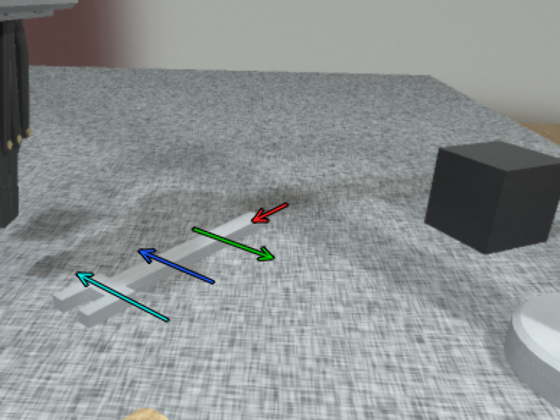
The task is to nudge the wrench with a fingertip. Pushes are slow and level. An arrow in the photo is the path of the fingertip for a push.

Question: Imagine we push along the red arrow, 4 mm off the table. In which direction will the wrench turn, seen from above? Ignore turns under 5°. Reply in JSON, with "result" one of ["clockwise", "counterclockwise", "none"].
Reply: {"result": "none"}

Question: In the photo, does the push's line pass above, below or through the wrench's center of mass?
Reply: Through it

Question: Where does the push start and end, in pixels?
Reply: From (286, 204) to (254, 220)
